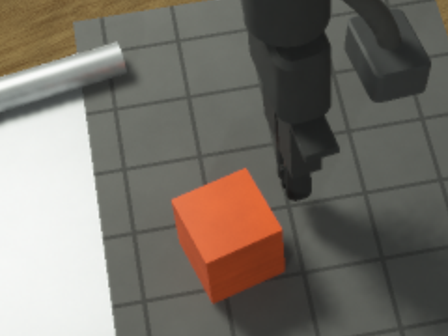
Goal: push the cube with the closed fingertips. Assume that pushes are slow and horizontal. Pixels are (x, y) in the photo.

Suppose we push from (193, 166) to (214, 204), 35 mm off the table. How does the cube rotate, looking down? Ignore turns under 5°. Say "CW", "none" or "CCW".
none

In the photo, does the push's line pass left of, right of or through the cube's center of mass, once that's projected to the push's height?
Through it

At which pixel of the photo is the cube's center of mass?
(229, 236)

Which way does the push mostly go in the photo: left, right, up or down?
down
